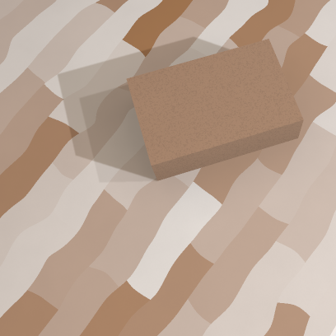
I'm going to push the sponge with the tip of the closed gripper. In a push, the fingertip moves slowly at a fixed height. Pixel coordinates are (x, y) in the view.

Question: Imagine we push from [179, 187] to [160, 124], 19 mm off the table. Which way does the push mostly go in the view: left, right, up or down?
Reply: up

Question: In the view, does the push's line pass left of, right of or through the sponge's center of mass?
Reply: Left of it

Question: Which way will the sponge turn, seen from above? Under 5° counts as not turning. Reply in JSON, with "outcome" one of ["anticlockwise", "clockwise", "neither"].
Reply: {"outcome": "clockwise"}
